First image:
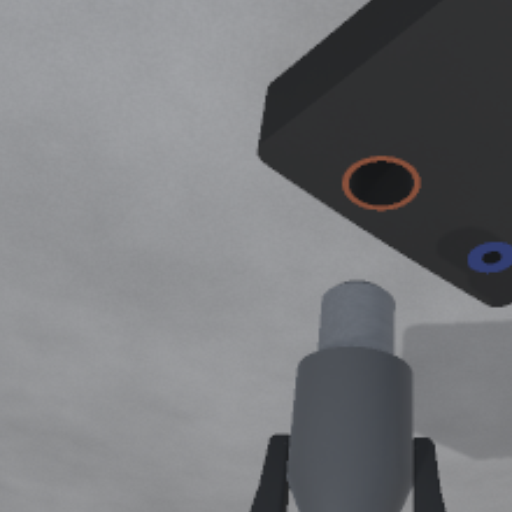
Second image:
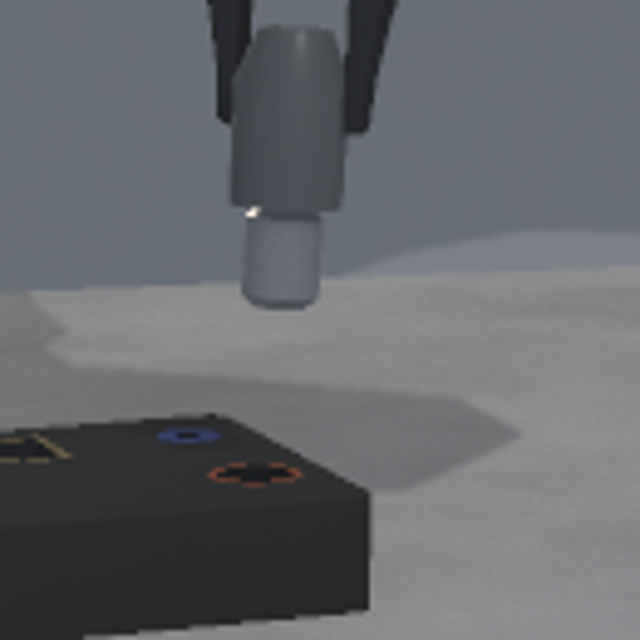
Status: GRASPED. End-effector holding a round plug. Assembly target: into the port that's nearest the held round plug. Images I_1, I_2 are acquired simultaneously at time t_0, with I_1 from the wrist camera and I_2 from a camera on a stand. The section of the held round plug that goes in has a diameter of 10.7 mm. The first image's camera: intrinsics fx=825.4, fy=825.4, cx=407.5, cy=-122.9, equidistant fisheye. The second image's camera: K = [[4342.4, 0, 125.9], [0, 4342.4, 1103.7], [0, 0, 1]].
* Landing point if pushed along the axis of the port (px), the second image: (279, 476)
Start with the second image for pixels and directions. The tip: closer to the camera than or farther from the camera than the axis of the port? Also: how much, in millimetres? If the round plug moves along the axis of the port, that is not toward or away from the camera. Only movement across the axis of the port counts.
2 mm closer
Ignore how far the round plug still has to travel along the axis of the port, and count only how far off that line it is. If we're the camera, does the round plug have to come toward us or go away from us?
away from us
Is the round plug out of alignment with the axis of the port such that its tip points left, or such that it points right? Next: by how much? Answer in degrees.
4 degrees left
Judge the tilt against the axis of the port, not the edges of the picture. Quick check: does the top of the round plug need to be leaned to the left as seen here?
Yes.
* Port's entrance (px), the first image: (381, 183)
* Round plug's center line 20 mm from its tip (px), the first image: (353, 411)
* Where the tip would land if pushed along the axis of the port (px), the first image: (359, 184)
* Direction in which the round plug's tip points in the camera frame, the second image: [-0.05, 0.95, 0.31]
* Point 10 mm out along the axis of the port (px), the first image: (382, 227)
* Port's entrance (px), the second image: (255, 474)
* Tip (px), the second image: (279, 307)
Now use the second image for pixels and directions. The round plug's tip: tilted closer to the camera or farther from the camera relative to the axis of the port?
Closer
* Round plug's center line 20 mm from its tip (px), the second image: (287, 160)
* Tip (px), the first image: (358, 294)
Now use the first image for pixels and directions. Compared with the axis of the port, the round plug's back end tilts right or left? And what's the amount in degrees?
2 degrees left
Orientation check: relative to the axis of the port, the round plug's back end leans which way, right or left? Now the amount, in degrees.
2 degrees left
